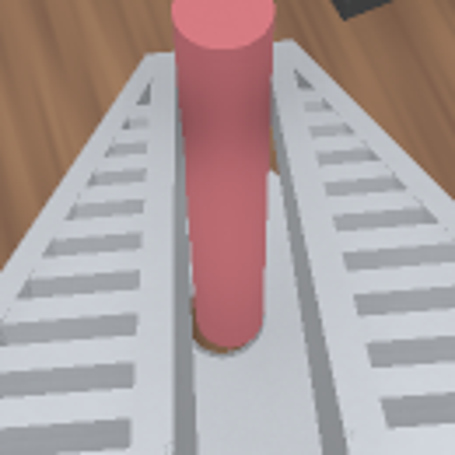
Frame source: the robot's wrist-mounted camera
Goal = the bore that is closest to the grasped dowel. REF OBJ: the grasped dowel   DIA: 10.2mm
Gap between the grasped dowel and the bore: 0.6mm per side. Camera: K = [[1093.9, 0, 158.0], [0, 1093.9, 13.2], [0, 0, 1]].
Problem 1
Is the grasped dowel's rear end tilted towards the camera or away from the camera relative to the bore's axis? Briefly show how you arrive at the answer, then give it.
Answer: Bottom at (229, 314)
50 mm back along its center line: (225, 136)
If it were straight, that would be at (225, 175)
The difference has a component of 39.3 px away from the camera
At about 7.94 px/mm, that's 39.3 / 7.94 = 4.9 mm
Its rear end leans asin(4.9 / 50) = 6° that way, so its bottom points towards the camera
=> Away
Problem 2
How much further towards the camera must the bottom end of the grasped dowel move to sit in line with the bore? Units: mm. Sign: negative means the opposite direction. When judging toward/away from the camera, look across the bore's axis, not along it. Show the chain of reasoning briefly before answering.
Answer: Bottom at (229, 314), bore at (221, 314)
Gap along the axis ≈ 0.7 mm
Pushed straight in, it lands at (229, 316)
Its miss has a component of 2.3 px towards the camera
Scale that way ≈ 6.51 px/mm
Offset = 2.3 / 6.51 = 0.4 mm
=> -0.4
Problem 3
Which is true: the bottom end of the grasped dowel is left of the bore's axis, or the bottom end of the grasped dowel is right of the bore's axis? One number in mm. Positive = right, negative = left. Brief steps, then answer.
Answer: Bottom at (229, 314), bore at (221, 314)
Gap along the axis ≈ 0.7 mm
Pushed straight in, it lands at (229, 316)
Its miss has a component of 8.0 px right
Scale that way ≈ 6.59 px/mm
Offset = 8.0 / 6.59 = 1.2 mm
=> +1.2
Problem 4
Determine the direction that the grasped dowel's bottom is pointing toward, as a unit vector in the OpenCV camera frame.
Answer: [0.06, 0.63, 0.78]
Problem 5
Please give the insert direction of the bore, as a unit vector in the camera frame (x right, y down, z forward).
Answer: [0.06, 0.55, 0.84]
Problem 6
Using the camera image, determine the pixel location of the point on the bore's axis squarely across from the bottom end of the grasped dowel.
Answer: (221, 312)
